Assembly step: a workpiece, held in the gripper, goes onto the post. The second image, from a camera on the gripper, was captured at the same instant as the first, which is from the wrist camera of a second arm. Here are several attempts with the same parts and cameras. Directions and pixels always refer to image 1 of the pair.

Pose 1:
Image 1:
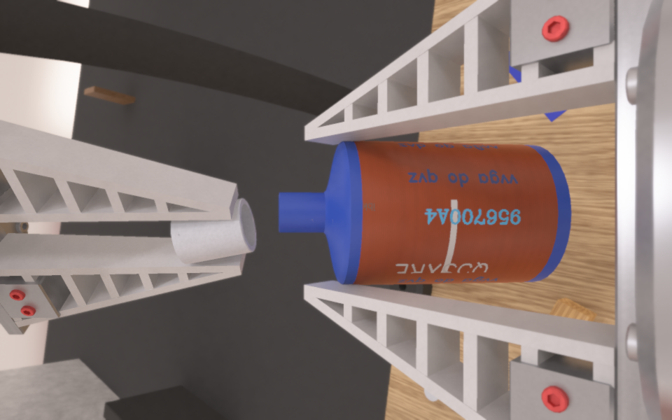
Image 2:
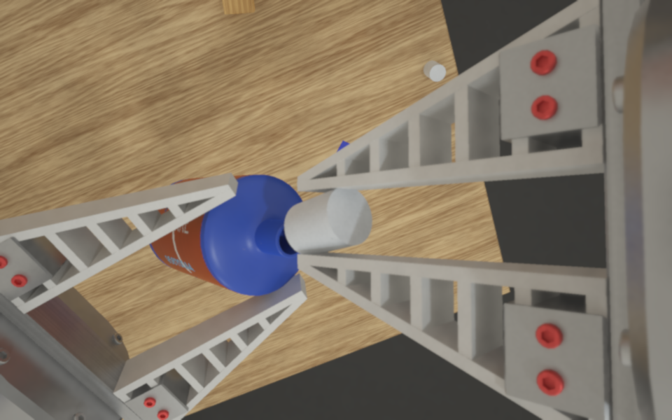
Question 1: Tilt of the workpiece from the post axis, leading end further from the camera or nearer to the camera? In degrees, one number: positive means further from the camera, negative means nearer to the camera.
-9.7
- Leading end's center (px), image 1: [248, 224]
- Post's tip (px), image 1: [279, 212]
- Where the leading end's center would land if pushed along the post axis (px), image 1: [279, 224]
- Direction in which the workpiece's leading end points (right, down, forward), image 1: [0.98, -0.19, -0.05]
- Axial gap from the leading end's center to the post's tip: 9.4 mm

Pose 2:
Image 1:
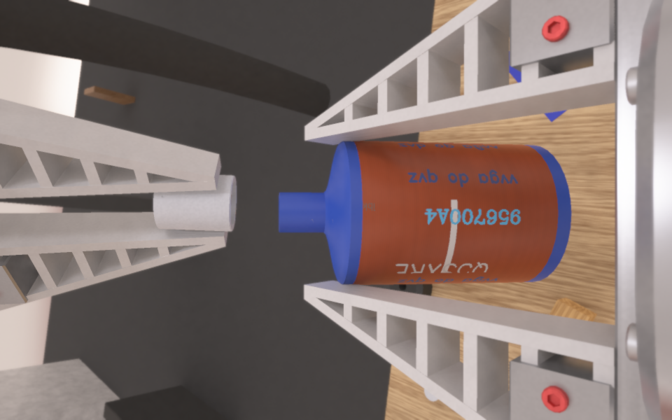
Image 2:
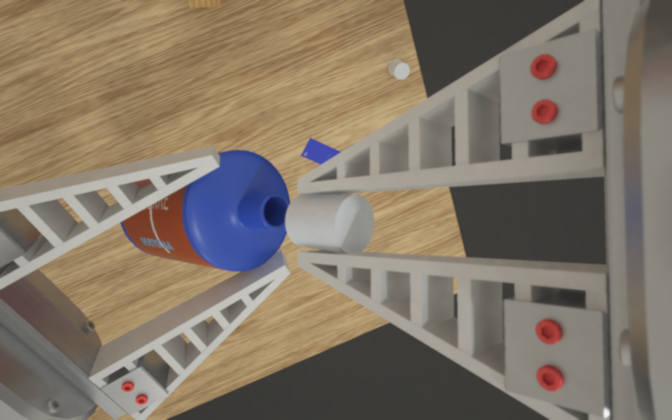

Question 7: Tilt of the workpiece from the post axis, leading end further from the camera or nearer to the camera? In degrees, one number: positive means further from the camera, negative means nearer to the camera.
0.9
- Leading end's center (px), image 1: [233, 203]
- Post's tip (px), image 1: [279, 212]
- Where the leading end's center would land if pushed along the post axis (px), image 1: [279, 203]
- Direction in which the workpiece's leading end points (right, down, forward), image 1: [0.99, 0.04, 0.13]
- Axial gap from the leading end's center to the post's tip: 13.6 mm
